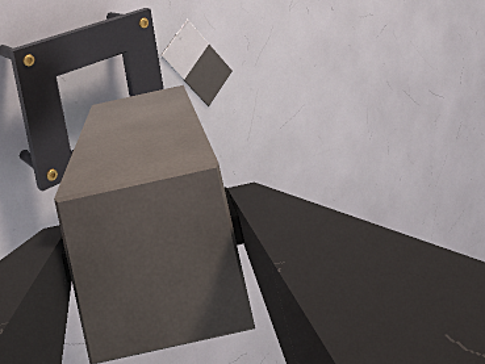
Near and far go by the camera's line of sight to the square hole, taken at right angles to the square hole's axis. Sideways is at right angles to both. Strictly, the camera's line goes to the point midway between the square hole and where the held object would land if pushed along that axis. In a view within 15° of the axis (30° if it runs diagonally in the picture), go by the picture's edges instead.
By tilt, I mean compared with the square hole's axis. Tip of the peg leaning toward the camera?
No
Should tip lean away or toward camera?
toward
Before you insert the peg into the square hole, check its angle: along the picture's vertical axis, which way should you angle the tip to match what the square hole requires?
Down
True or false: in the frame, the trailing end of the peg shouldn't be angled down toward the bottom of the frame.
True
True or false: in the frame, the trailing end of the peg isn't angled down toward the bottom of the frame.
False
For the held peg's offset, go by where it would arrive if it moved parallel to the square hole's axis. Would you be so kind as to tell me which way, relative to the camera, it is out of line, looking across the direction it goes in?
Toward the camera
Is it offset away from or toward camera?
Toward
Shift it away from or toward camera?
Away
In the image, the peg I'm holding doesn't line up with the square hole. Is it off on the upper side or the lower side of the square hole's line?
lower
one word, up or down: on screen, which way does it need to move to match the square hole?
up
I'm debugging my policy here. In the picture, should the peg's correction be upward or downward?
Upward
